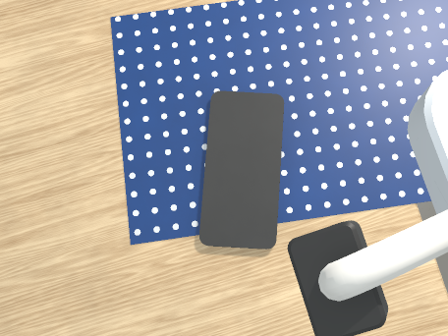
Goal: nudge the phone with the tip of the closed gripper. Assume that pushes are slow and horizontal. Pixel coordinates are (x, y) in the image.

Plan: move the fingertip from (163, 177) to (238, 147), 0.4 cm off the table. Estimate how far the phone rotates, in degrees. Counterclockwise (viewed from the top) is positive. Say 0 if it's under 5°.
-24
